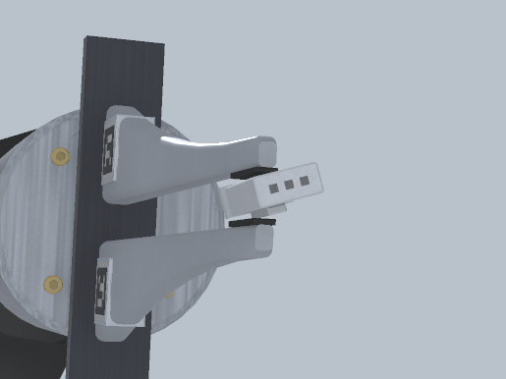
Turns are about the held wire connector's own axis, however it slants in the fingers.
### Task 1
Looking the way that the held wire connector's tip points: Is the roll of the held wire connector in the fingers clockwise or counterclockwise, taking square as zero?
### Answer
Clockwise

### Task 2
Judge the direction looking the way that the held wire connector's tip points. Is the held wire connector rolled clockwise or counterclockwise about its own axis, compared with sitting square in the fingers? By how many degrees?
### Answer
17.0° clockwise

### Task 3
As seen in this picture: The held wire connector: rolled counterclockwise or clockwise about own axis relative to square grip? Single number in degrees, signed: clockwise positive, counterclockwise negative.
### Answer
-17.0

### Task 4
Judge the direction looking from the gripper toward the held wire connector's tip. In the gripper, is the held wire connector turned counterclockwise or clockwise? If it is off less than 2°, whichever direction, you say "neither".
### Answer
Clockwise
